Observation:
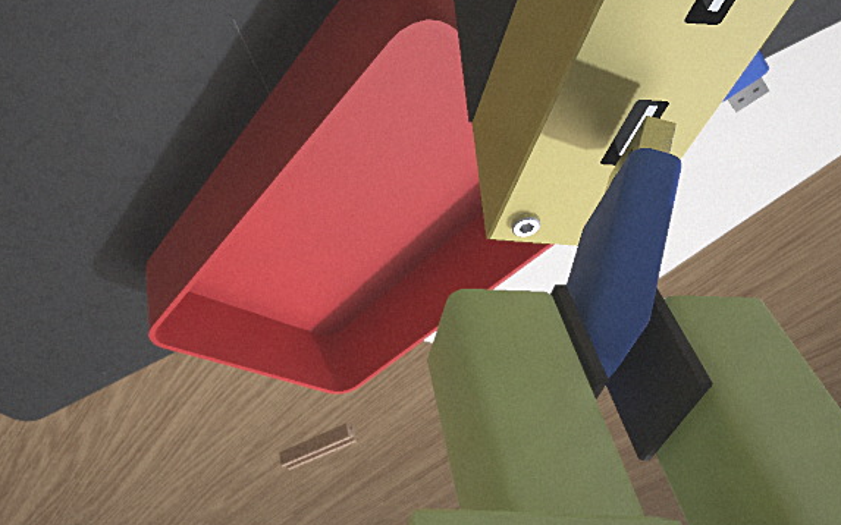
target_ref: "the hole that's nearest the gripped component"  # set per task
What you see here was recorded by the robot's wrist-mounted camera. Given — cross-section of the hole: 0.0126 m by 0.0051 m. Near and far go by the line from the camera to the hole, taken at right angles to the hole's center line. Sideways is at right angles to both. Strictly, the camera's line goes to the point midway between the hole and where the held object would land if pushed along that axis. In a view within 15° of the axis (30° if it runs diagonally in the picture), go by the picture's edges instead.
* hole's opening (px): (633, 134)
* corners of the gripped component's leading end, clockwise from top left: (646, 114), (677, 122), (636, 183), (608, 175)
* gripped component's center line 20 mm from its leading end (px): (619, 234)
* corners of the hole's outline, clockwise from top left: (637, 99), (670, 101), (629, 166), (598, 164)
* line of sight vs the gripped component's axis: 35.3°
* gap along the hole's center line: 5 mm
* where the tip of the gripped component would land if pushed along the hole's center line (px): (635, 130)
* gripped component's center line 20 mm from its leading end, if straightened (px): (670, 242)
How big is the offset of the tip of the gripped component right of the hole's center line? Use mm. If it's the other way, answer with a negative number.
0
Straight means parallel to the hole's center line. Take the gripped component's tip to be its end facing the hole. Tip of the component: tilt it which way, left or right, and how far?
16.1° to the left
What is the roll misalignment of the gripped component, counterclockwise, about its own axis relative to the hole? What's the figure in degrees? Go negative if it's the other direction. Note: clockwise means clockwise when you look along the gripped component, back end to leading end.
0.6
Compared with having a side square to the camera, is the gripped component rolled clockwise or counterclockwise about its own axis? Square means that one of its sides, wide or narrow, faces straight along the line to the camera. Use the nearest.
clockwise
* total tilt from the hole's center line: 19.8°
